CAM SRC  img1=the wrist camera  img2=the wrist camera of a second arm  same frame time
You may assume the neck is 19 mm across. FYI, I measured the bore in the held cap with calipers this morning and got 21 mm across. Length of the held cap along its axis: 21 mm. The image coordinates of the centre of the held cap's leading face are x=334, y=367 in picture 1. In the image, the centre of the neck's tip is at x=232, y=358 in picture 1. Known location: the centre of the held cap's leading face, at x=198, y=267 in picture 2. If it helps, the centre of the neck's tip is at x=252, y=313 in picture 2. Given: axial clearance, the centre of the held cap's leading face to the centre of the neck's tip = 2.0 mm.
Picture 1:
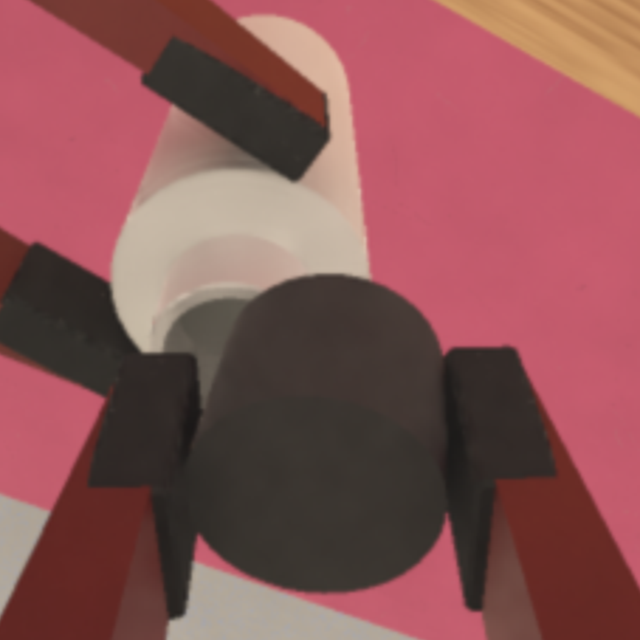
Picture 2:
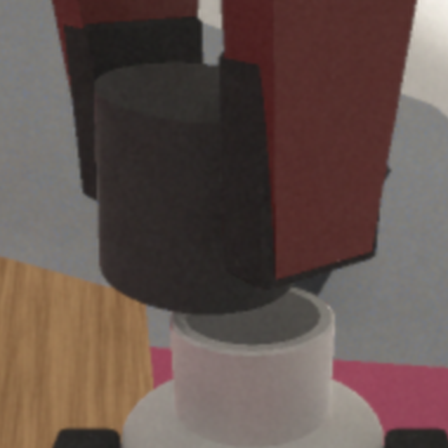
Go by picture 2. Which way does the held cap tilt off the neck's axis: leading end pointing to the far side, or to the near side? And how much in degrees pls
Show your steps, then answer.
Leading end at x=198, y=267
20 mm back along its center line: x=207, y=100
If it were straight, that would be at x=192, y=97
The difference has a component of 2.7 px to the near side
At about 1.75 px/mm, that's 2.7 / 1.75 = 1.5 mm
Its tail end leans asin(1.5 / 20) = 4° that way, so its leading end points to the far side
Final answer: 4° to the far side
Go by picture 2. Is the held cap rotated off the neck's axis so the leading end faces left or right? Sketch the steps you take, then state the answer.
Leading end at x=198, y=267
20 mm back along its center line: x=207, y=100
If it were straight, that would be at x=192, y=97
The difference has a component of 14.9 px right
At about 9.12 px/mm, that's 14.9 / 9.12 = 1.6 mm
Its tail end leans asin(1.6 / 20) = 5° that way, so its leading end points left
Final answer: left
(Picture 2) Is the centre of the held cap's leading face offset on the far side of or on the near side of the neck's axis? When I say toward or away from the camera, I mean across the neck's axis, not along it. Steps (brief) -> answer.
Picture 2: leading end at x=198, y=267, neck at x=252, y=313
Picture 1: leading end at x=334, y=367, neck at x=232, y=358
Let g be the gap along the axis, d the offset away from picture 2's camera, and s the offset to the right in picture 2
s ≈ -6.3 mm
In picture 2 it looks 5.7 mm out along the axis: 0.9 g + 0.43 d + 0.02 s = 5.7
In picture 1 it looks 11.1 mm across the axis (right is positive): 0.91 d - 0.41 s = 11.1
Solving: g = 2.0 mm, d = 9.4 mm
Final answer: far side
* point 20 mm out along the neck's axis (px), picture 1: x=217, y=477
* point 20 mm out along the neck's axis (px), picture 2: x=252, y=135
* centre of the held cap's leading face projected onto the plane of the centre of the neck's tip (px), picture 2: x=199, y=282
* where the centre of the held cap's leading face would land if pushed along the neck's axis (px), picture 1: x=333, y=357
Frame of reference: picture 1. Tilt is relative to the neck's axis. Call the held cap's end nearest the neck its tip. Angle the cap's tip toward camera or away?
away
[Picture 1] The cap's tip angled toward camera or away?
toward
